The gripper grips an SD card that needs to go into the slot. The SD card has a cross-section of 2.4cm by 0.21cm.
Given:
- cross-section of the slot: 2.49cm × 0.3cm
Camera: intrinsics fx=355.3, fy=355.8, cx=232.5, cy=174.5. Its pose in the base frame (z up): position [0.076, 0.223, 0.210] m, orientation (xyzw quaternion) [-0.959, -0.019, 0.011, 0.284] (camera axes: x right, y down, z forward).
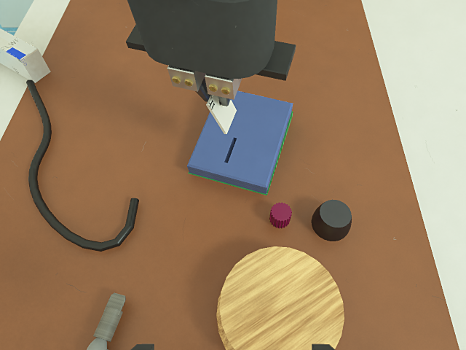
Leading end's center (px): (230,122)
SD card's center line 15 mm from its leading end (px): (222,108)
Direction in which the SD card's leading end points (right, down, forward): [0.38, 0.55, 0.74]
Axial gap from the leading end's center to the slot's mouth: 31.5 mm
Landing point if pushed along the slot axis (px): (232,143)
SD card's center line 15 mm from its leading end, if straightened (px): (229,110)
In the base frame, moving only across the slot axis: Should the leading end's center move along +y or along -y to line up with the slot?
-y
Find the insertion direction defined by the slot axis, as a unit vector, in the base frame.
[0.04, 0.13, -0.99]
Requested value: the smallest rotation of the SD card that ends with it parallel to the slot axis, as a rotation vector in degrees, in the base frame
[10, 20, 3]
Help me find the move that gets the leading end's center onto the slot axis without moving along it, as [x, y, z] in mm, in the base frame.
[-1.6, -6.5, -0.9]
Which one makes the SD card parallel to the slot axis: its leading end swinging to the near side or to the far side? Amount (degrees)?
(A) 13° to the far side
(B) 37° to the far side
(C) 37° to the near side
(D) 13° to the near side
A
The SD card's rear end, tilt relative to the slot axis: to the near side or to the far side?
Far side
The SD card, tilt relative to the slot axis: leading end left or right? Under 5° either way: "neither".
Right
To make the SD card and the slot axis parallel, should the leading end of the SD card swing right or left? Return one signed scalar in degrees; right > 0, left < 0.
-18
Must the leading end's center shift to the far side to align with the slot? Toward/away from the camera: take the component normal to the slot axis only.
No
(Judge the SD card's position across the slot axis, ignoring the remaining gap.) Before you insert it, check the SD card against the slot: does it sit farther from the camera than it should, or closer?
Farther
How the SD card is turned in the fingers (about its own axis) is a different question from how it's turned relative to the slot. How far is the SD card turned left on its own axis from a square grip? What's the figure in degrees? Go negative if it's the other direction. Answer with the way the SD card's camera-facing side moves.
1
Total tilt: 22°
